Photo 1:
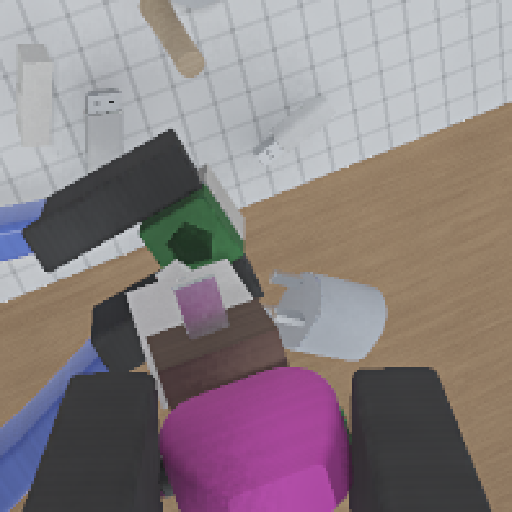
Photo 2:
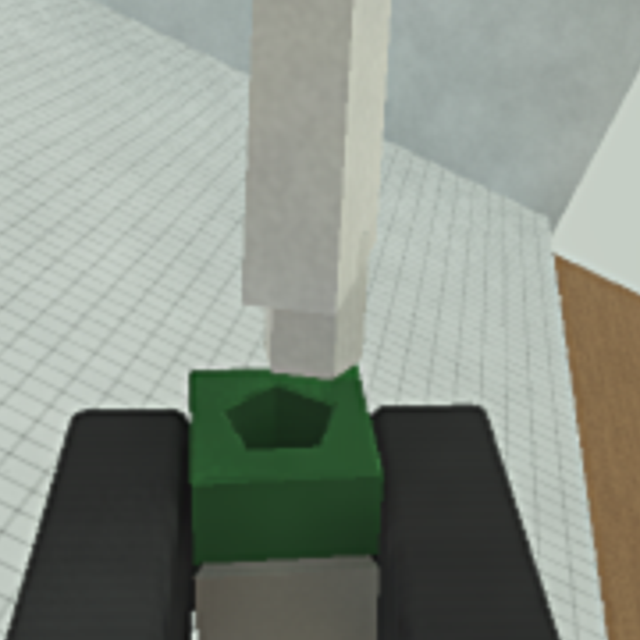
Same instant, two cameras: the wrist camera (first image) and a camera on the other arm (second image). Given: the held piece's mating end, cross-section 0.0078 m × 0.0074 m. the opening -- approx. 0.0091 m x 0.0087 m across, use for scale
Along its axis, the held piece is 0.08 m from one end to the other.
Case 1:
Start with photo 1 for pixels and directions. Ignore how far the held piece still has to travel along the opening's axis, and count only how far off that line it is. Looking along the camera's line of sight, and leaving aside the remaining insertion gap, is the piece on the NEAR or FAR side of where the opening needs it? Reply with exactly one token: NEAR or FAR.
FAR
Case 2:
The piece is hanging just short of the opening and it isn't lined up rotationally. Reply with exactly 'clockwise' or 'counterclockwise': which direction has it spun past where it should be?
clockwise
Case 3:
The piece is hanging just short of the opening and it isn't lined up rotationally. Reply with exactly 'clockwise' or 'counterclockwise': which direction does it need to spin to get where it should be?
counterclockwise
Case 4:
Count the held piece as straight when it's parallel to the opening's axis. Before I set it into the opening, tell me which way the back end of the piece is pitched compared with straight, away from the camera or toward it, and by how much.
Toward the camera by 5.8°
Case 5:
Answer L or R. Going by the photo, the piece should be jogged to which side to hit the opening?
R
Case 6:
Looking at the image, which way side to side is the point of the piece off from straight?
Left
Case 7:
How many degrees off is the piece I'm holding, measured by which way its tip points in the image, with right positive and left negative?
-11.7°
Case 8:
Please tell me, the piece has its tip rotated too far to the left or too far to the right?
Too far to the left.
